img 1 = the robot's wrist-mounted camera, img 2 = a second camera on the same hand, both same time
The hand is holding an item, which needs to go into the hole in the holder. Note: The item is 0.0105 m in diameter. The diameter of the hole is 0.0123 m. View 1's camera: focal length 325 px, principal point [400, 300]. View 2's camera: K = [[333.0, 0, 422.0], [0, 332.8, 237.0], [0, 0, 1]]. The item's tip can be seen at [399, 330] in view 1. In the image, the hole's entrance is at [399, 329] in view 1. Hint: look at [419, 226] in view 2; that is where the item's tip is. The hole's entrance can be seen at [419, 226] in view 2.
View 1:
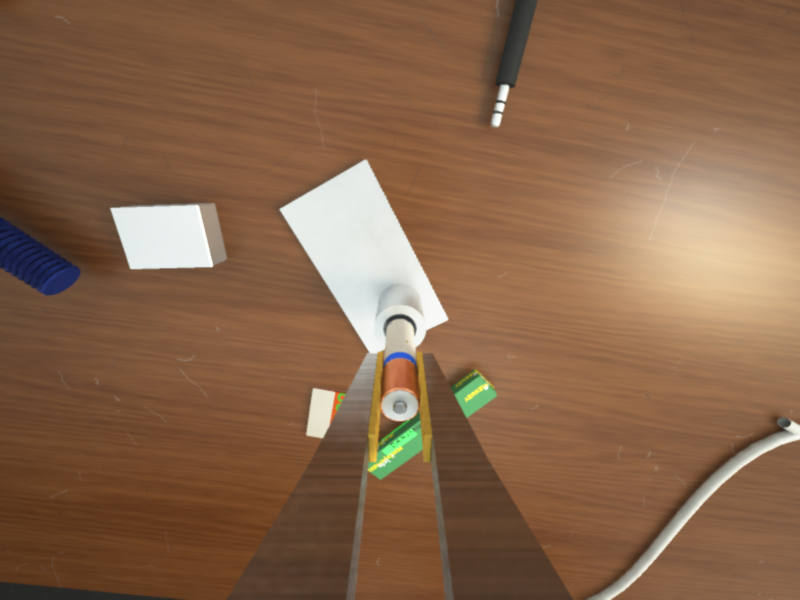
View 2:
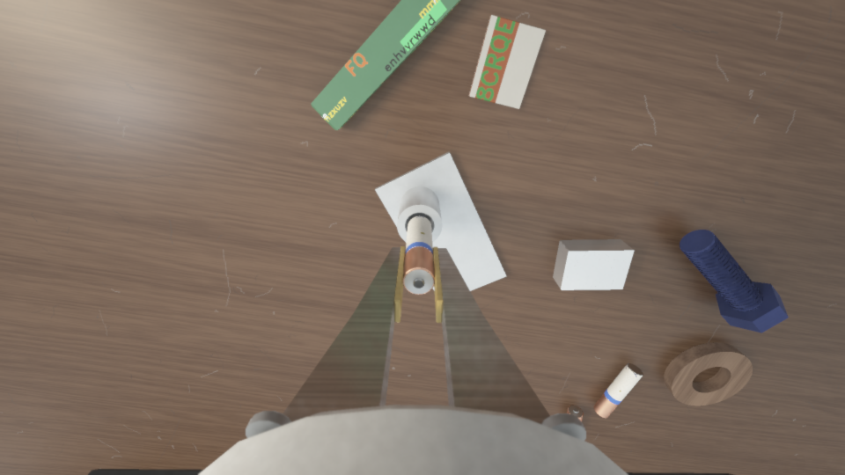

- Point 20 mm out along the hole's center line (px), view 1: [399, 355]
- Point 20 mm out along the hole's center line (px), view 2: [419, 246]
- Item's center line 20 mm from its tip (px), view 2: [419, 247]
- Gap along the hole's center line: 1.2 mm
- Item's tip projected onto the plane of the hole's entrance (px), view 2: [419, 225]
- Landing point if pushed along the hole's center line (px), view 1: [399, 329]
